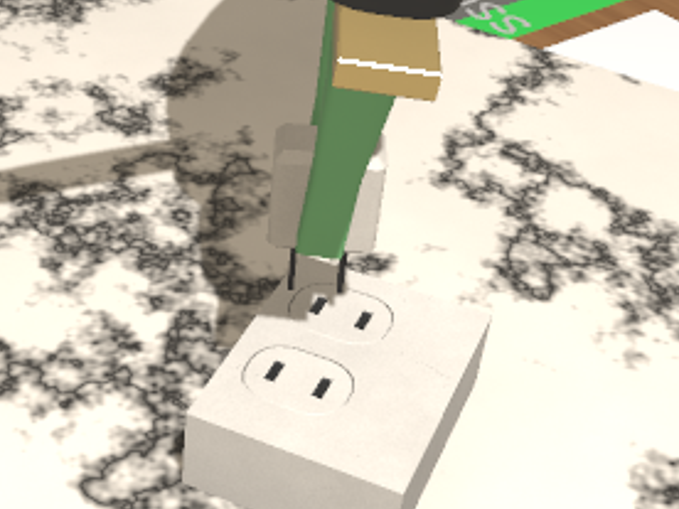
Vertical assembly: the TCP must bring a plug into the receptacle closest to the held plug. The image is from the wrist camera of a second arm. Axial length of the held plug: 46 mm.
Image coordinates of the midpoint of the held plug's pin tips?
(315, 284)
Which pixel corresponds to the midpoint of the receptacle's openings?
(340, 312)
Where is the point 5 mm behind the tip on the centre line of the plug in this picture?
(316, 270)
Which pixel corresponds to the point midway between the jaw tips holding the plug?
(320, 215)
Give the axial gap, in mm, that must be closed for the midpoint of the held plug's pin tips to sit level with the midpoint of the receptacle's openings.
7.8 mm
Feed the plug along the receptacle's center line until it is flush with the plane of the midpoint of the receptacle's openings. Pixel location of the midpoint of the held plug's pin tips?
(312, 307)
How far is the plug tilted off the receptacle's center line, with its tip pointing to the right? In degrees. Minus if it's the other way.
1
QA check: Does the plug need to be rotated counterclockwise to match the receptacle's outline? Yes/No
No
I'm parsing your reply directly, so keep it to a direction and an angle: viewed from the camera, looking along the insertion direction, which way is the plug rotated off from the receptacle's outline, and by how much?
counterclockwise 21°
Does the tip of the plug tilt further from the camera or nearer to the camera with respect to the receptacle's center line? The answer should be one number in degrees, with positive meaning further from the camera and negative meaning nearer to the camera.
4
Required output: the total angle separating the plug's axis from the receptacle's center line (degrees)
5
